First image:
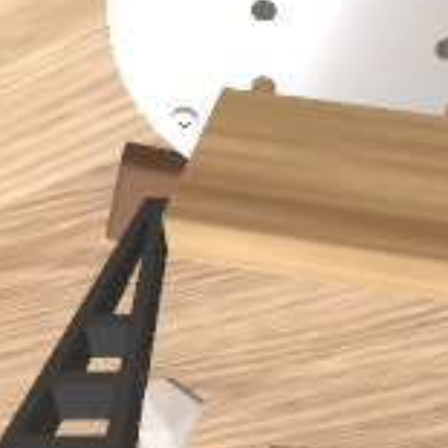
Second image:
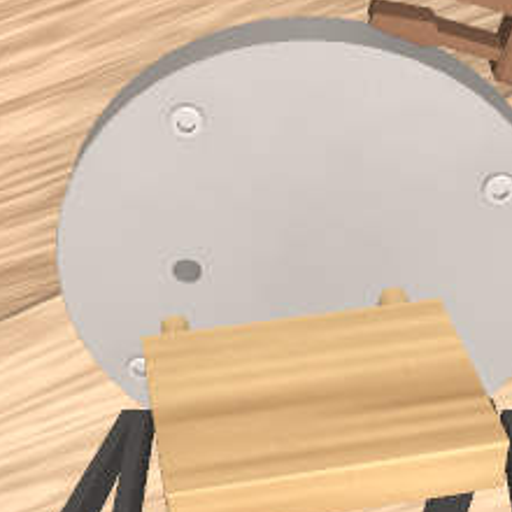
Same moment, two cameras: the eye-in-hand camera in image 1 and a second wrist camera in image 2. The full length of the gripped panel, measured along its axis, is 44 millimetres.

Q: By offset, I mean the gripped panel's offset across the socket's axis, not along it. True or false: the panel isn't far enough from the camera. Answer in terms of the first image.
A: False
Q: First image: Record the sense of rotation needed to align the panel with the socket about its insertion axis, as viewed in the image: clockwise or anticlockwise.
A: clockwise
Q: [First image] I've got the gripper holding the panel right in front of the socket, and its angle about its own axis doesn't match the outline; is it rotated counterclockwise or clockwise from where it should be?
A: It's rotated 14° counterclockwise from where it should be.
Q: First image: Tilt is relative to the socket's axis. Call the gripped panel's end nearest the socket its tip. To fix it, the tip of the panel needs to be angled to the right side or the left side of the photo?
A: It needs to be angled to the left side.
